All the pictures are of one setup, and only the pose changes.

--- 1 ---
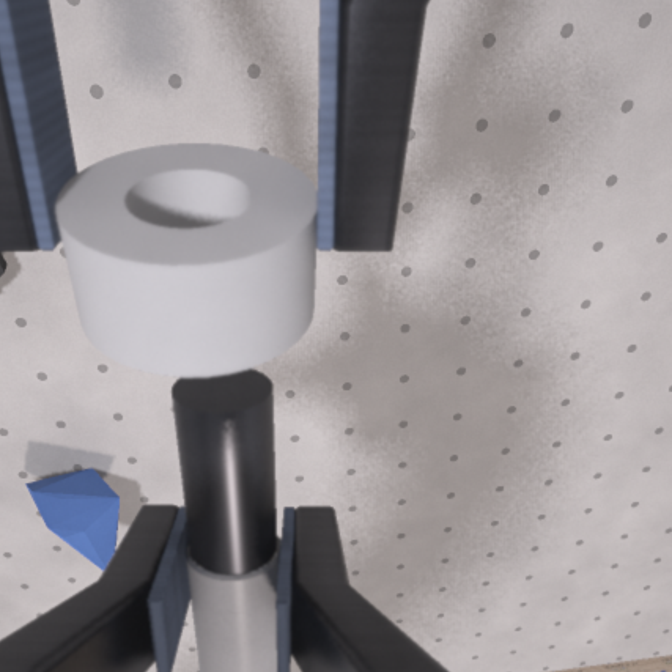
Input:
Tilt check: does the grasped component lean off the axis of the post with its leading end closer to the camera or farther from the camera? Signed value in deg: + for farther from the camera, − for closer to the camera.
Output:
11
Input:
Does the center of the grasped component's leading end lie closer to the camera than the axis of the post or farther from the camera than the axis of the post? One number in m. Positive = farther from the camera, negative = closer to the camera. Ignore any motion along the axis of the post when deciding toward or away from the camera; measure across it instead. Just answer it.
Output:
0.0004

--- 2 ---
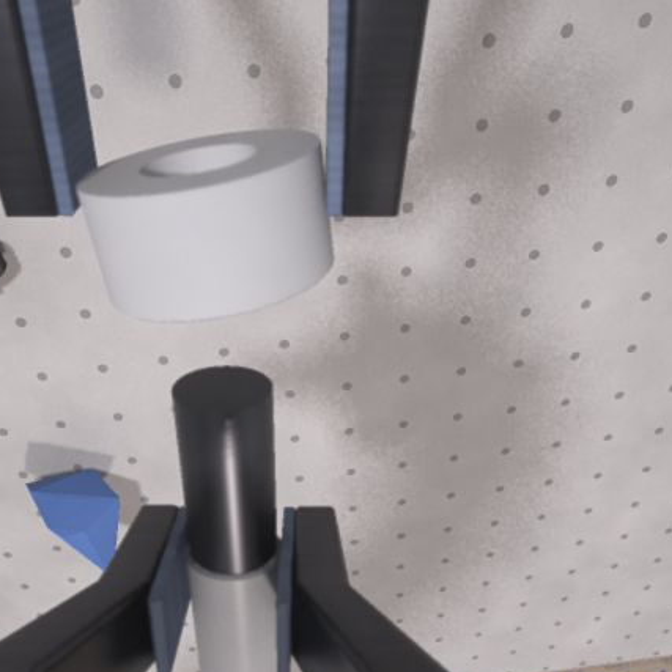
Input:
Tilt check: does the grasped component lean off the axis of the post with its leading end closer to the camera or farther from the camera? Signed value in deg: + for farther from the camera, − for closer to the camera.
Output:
-1
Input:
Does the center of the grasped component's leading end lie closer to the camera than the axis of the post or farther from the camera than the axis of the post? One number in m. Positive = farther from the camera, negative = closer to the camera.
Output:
0.0055

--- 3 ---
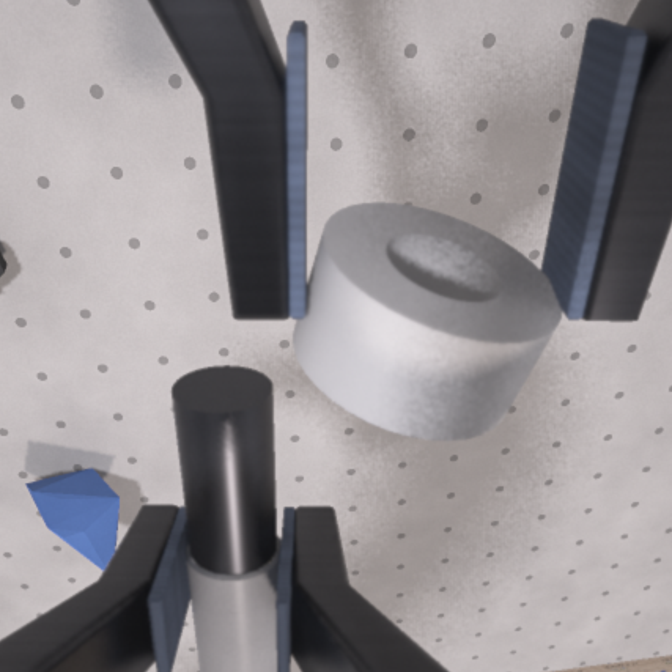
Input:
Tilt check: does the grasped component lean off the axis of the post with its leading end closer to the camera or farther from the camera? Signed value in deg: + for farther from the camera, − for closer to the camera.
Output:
9
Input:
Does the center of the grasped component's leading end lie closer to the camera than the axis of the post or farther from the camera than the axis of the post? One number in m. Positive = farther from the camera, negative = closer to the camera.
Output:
-0.0027

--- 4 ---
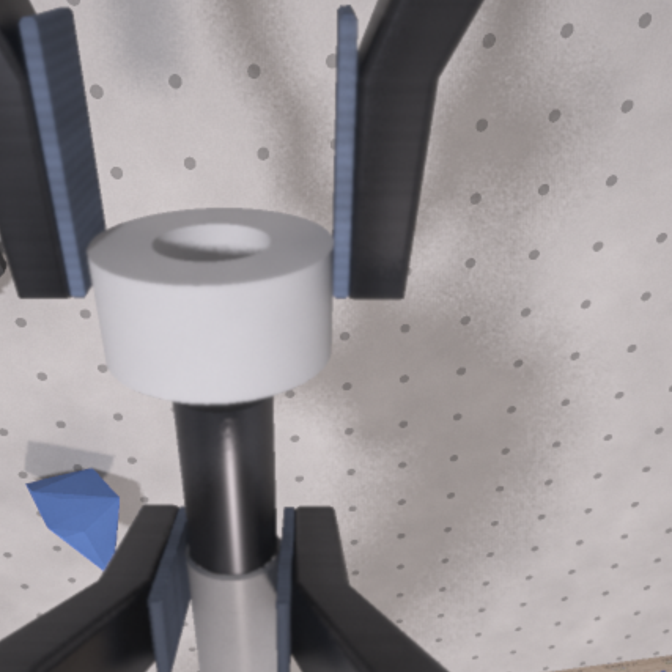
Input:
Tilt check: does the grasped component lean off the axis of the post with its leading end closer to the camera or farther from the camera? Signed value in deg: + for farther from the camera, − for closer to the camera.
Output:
0
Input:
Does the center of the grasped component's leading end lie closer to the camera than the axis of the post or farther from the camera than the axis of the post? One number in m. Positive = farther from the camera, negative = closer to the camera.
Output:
0.0000

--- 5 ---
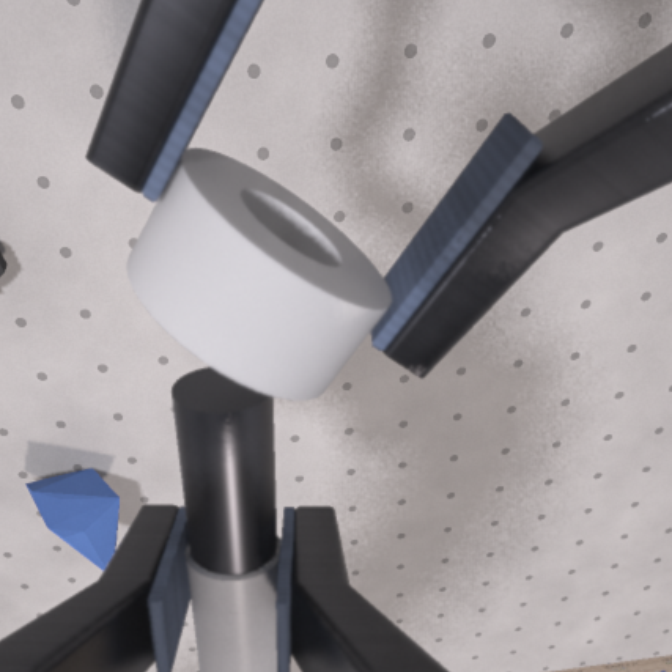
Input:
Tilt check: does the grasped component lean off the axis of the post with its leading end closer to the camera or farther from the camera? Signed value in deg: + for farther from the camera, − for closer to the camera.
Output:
5
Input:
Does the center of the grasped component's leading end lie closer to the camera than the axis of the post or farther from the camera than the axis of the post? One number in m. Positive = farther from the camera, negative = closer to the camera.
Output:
-0.0009

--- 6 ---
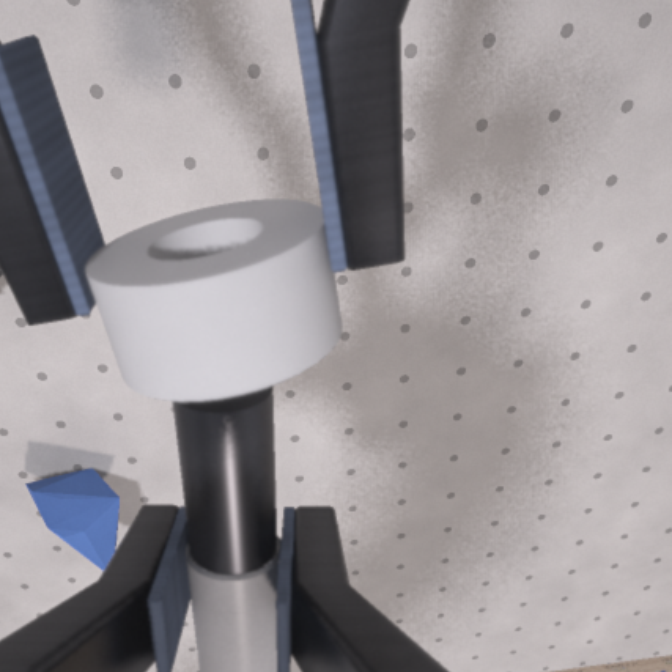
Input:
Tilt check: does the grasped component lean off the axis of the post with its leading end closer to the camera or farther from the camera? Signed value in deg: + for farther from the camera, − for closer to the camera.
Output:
-2
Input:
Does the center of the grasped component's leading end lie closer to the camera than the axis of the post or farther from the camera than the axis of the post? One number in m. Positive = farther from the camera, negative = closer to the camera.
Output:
-0.0003

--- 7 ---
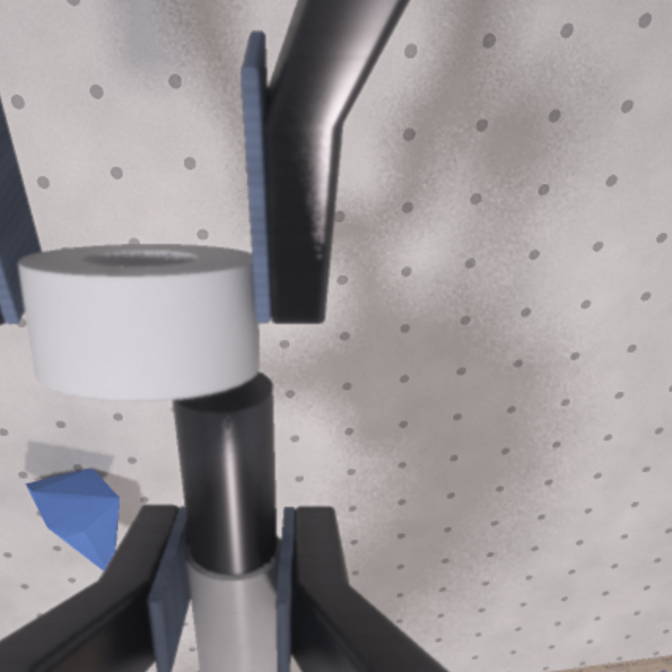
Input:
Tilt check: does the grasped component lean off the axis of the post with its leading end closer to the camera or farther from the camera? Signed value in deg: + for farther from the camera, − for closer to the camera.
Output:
-10
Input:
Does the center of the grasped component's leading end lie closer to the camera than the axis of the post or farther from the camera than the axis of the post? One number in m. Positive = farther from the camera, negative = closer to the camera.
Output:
0.0019

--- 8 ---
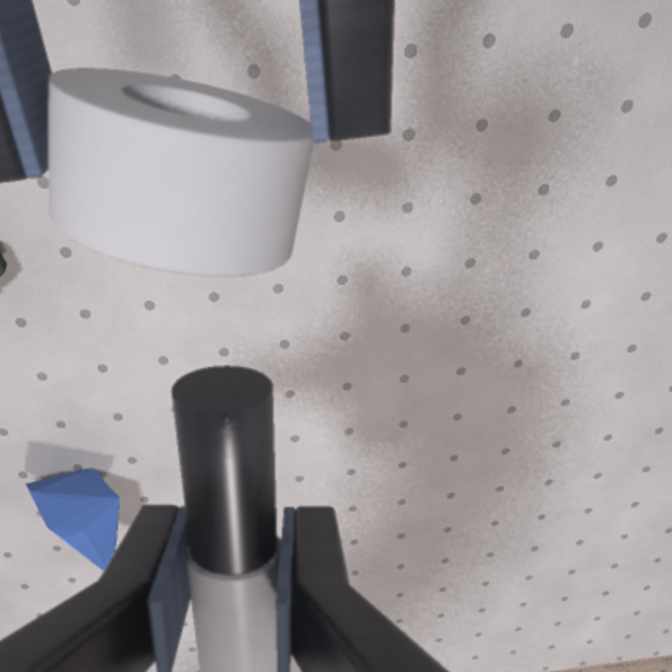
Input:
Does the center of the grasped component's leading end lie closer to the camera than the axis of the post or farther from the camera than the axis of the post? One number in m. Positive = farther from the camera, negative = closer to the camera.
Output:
0.0037
